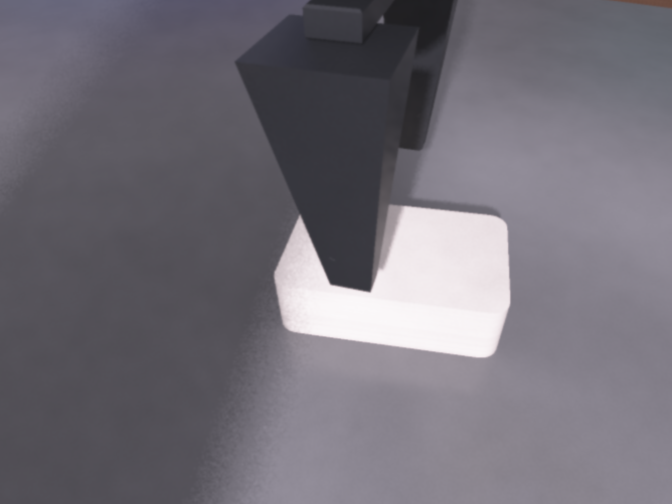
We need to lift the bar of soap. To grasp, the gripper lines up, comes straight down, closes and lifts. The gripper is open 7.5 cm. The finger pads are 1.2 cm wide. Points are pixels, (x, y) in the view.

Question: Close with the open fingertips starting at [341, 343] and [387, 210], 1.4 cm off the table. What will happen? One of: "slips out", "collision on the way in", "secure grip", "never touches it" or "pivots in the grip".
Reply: secure grip
